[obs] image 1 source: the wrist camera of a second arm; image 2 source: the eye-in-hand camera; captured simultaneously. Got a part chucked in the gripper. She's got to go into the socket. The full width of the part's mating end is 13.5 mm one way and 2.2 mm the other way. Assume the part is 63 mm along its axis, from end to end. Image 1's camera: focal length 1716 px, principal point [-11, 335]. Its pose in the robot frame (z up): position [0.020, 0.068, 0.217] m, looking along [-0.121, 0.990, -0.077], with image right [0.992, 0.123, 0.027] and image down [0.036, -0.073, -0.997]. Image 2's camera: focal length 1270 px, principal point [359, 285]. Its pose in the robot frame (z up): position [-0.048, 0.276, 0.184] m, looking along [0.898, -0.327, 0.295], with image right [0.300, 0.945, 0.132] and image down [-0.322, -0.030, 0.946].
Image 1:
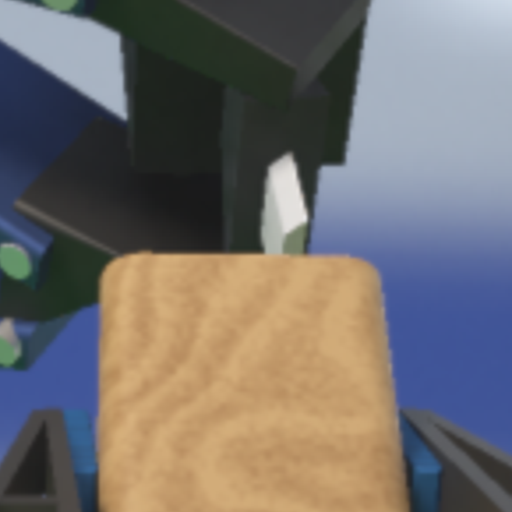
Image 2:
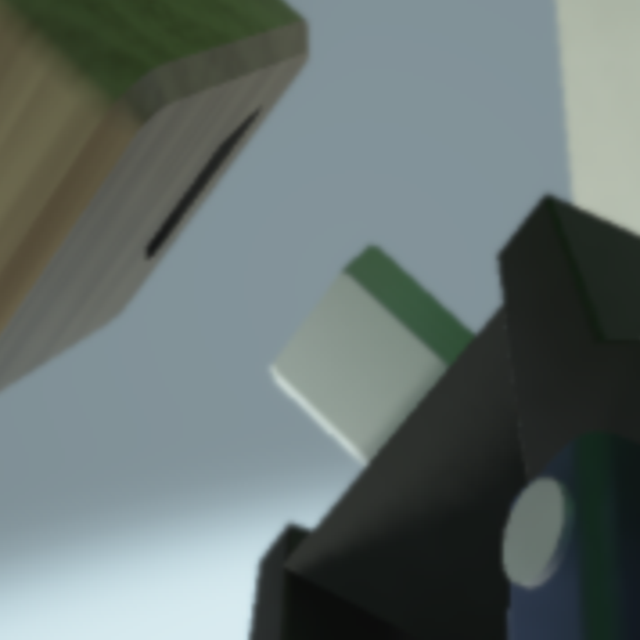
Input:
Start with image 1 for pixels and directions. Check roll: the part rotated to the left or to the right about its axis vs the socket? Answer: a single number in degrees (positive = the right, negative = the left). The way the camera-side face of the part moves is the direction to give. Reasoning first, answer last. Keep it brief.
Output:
Across its tip, its midline runs from [280, 268] to [300, 266]
Matched to the socket, that would run from [280, 268] to [300, 266]
So it's rolled about 0°
Answer: 0
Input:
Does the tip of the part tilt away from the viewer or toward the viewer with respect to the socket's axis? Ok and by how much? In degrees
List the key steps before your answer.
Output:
Tip at [290, 267]
20 mm back along its center line: [260, 138]
If it were straight, that would be at [279, 130]
The difference has a component of 5.2 px away from the viewer
At about 6.64 px/mm, that's 5.2 / 6.64 = 0.8 mm
Its tail end leans asin(0.8 / 20) = 2° that way, so its tip points toward the viewer
Answer: 2° toward
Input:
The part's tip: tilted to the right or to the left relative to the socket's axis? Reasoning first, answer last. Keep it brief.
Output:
Tip at [290, 267]
20 mm back along its center line: [260, 138]
If it were straight, that would be at [279, 130]
The difference has a component of 19.1 px to the left
At about 9.3 px/mm, that's 19.1 / 9.3 = 2.1 mm
Its tail end leans asin(2.1 / 20) = 6° that way, so its tip points to the right
Answer: right
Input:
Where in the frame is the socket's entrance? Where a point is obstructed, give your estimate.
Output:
[298, 363]
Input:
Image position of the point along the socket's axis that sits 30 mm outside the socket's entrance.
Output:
[280, 147]
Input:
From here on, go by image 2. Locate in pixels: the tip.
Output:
[313, 314]
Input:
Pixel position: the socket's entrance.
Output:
[195, 190]
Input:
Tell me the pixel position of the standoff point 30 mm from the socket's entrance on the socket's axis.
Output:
[515, 489]
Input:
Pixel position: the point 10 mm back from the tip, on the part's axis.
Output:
[419, 414]
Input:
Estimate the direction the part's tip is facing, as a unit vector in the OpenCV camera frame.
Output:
[-0.73, -0.67, 0.17]
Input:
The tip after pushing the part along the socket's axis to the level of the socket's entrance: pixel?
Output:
[188, 198]
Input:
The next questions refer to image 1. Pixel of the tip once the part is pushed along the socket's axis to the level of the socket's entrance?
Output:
[297, 358]
